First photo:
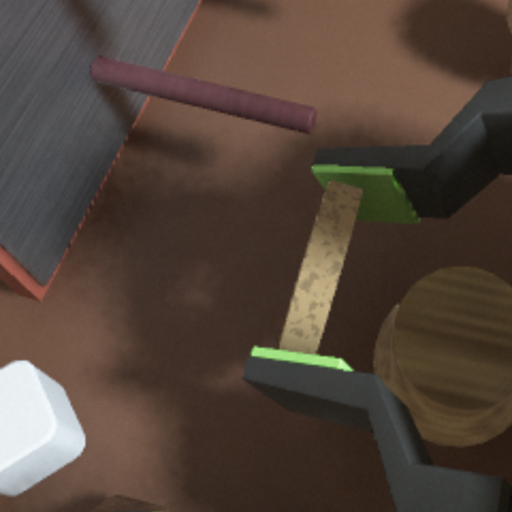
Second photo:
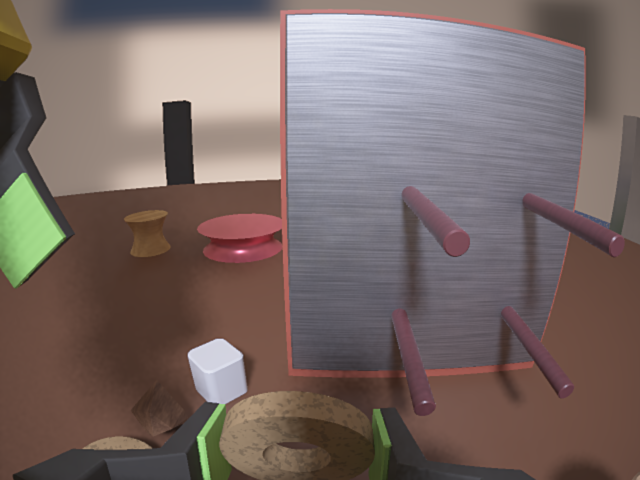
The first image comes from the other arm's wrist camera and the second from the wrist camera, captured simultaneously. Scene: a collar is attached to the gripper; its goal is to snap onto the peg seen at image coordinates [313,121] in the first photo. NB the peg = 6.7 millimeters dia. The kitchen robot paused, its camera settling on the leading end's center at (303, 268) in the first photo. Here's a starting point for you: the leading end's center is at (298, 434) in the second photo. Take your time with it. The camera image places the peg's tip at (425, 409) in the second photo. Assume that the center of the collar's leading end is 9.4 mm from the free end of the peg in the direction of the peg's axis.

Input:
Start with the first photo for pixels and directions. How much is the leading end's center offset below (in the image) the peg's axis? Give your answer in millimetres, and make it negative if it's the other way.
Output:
33.0
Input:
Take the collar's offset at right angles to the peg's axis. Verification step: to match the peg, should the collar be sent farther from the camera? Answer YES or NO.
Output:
YES
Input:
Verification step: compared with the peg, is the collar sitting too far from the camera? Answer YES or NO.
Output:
NO
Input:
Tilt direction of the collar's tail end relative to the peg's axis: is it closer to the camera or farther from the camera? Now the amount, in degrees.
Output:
Farther, 8.1°
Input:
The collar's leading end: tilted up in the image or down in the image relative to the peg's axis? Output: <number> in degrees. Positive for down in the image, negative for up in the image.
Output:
-1.9
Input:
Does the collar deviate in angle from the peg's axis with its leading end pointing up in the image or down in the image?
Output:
Up
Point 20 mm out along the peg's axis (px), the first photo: (393, 140)
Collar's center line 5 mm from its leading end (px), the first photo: (325, 274)
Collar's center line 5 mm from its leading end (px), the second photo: (297, 449)
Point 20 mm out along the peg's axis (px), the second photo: (438, 462)
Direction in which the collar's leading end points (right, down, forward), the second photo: [0.02, -0.45, 0.89]
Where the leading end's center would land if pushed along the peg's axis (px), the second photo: (301, 410)
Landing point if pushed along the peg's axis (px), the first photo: (261, 257)
